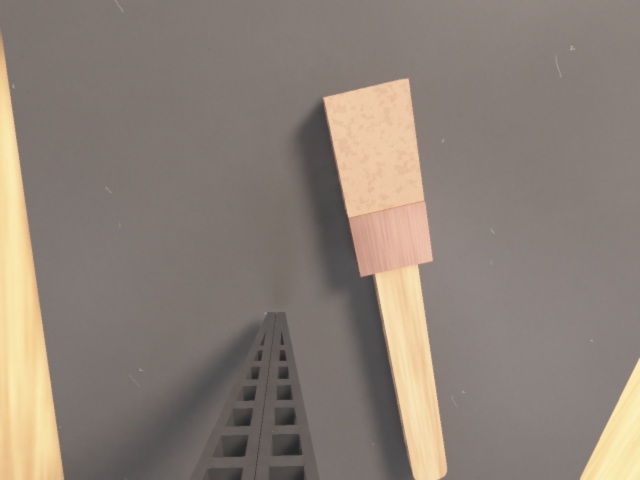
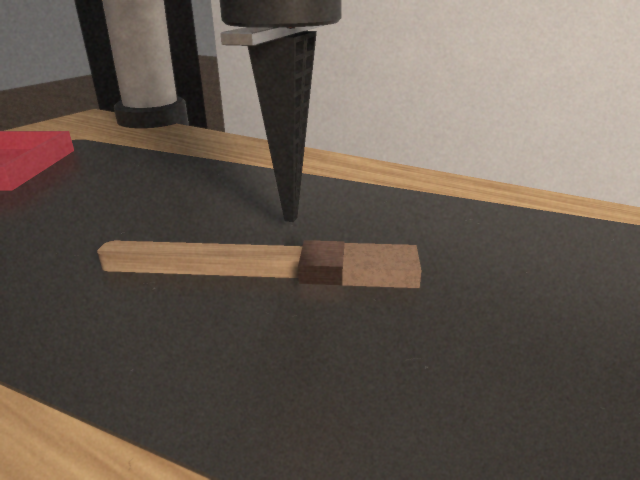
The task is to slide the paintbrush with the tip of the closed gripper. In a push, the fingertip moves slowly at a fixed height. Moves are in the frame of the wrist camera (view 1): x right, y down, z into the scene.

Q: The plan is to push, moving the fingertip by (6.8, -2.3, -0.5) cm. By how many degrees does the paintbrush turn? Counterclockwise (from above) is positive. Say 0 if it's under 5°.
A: -15

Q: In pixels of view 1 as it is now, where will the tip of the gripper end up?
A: (434, 267)

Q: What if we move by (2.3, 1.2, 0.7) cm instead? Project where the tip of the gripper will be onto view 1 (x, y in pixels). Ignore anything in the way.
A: (327, 342)

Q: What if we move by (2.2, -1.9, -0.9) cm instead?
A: (327, 278)
